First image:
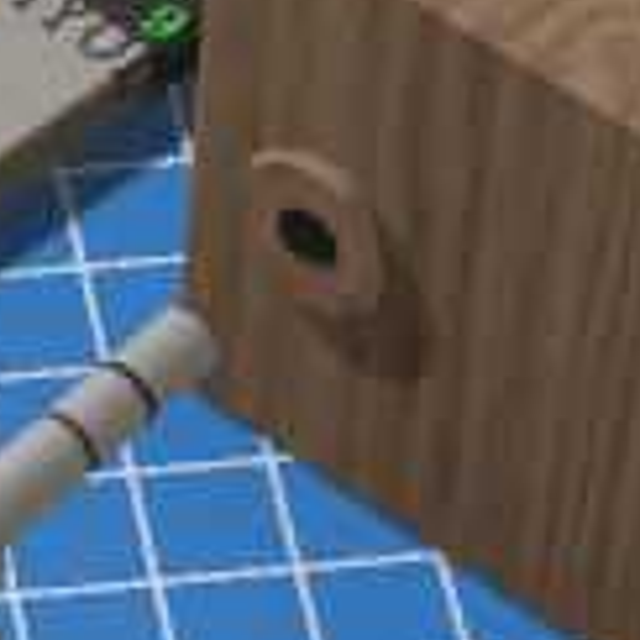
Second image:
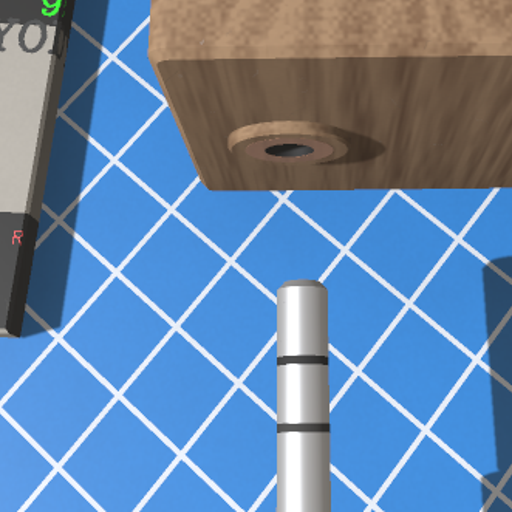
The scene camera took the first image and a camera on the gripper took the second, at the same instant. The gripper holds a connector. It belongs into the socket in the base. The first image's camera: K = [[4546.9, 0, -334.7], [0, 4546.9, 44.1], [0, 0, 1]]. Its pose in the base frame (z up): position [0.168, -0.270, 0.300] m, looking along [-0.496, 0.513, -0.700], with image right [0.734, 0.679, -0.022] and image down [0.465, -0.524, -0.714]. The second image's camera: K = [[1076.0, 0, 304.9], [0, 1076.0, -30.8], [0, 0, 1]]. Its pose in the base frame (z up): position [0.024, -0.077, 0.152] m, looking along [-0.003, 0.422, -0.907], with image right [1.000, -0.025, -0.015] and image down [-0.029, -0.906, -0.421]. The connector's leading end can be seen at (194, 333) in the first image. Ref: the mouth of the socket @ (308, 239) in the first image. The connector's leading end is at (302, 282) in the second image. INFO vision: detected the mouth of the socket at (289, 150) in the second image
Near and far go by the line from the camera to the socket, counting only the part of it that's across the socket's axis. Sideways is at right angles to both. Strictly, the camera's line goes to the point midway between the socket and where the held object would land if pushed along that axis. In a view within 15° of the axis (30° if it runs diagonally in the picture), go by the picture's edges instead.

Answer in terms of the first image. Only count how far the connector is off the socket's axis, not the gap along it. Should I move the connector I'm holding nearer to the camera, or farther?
I should move it farther.

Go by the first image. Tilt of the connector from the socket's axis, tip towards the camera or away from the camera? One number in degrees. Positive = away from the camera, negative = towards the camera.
0.0
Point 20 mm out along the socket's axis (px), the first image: (162, 365)
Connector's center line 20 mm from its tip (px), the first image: (40, 466)
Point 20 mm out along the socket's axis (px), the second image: (289, 302)
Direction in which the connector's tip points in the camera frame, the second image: [-0.01, -0.91, 0.42]
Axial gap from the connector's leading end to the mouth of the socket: 0.0181 m
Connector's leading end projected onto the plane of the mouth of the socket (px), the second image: (301, 142)
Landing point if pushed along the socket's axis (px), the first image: (327, 218)

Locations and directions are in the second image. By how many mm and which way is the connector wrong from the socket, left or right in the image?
1.6 mm right

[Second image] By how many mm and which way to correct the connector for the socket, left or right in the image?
1.6 mm left
